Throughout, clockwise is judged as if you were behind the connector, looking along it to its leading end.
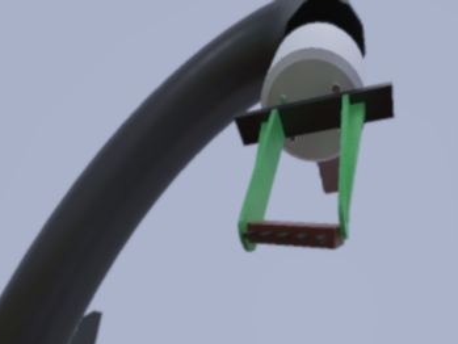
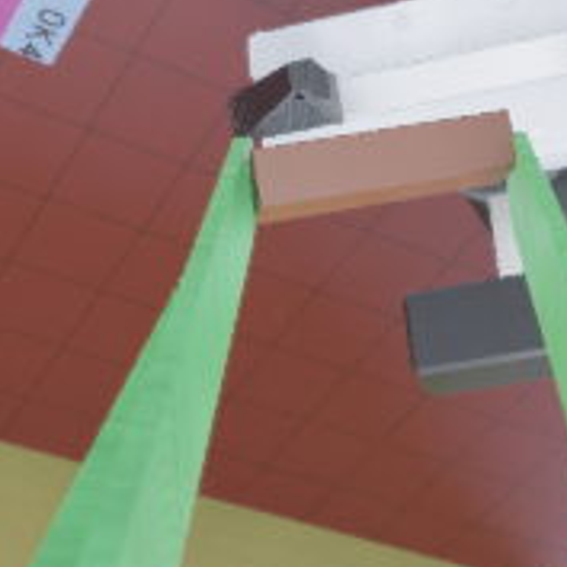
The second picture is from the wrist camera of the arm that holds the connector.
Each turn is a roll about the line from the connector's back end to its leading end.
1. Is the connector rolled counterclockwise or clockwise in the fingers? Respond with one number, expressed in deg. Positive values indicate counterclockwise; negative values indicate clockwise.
10

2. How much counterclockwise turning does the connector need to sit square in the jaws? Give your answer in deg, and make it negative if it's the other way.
-10

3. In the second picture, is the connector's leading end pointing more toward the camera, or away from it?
away
